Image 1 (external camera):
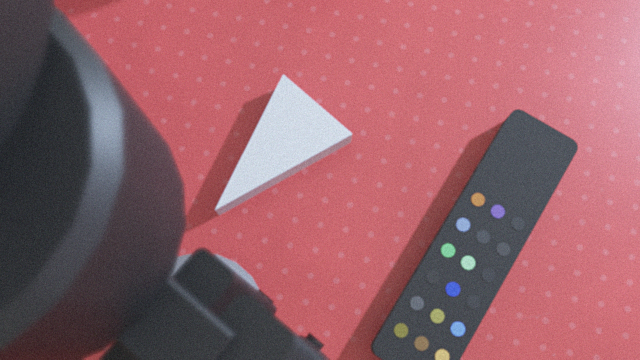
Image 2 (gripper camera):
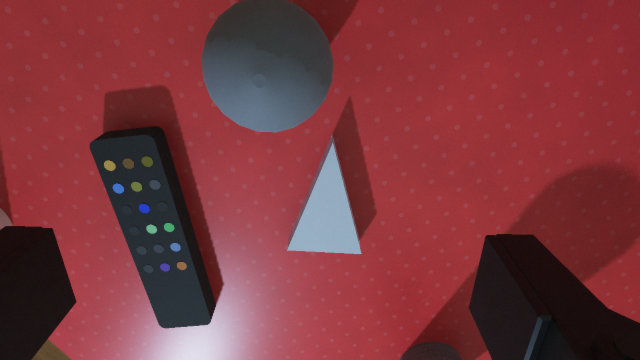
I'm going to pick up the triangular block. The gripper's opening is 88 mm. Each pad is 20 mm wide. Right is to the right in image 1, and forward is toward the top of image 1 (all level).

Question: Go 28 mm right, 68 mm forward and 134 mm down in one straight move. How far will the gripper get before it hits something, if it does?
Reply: All the way
